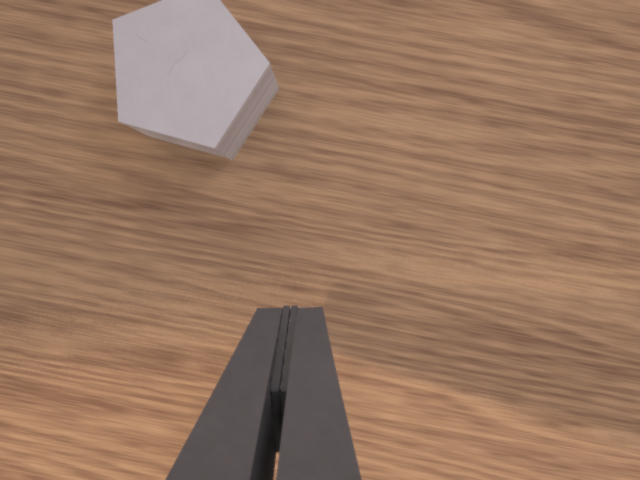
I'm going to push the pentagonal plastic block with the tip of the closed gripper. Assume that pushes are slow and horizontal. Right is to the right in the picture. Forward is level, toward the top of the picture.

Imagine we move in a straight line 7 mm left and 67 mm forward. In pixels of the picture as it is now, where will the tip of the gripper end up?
[264, 61]

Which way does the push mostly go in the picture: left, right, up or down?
up

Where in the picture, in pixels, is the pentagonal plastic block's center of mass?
[196, 80]

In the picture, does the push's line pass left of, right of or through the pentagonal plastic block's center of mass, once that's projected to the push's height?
Right of it

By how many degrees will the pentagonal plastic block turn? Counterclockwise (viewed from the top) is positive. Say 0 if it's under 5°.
32
